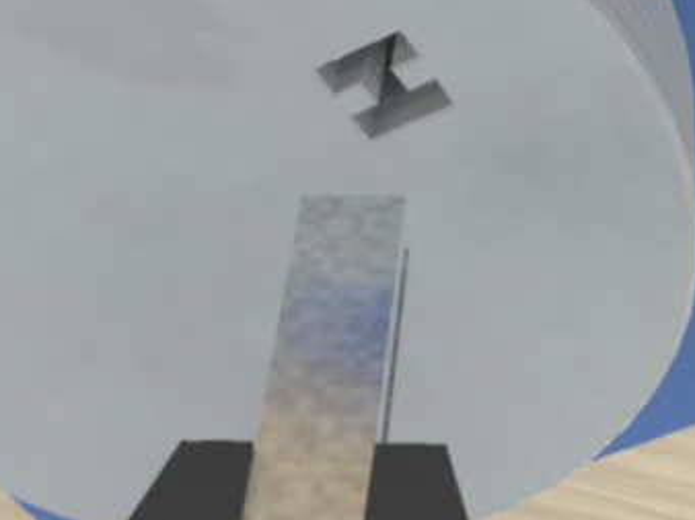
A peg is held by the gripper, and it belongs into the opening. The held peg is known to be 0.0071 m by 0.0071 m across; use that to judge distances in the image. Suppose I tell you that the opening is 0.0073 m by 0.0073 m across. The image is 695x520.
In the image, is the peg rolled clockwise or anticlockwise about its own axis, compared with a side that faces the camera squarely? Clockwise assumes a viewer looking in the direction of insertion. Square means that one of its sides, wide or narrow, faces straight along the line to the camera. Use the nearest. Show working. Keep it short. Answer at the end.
Across its tip, its midline runs from [307, 234] to [408, 235]
Square to the camera, that would run from [307, 227] to [408, 242]
So it's rolled about 11° anticlockwise
Answer: Anticlockwise
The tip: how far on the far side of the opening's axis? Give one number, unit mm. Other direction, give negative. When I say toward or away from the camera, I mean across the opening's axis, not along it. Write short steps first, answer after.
Tip at [357, 235], opening at [384, 88]
Gap along the axis ≈ 10.9 mm
Pushed straight in, it lands at [372, 139]
Its miss has a component of 51.6 px further from the camera
Scale that way ≈ 10.77 px/mm
Offset = 51.6 / 10.77 = 4.8 mm
Answer: 4.8
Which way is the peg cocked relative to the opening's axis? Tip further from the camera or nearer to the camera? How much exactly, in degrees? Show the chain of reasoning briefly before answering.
If it were straight, the peg would be seen about 42° from end-on
It's seen about 41° from end-on
Its rear end leans 42 - 41 = 1° nearer to the camera, so its tip points further from the camera
Answer: Further, 1 deg
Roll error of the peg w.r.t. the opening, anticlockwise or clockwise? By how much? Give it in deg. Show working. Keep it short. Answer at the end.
Across its tip, its midline runs from [307, 234] to [408, 235]
Matched to the opening, that would run from [315, 252] to [400, 216]
So it's rolled about 29° clockwise
Answer: Clockwise, 29 deg
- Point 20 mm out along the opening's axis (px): [355, 273]
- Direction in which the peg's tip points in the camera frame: [-0.01, -0.70, 0.72]
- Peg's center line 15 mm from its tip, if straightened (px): [334, 387]
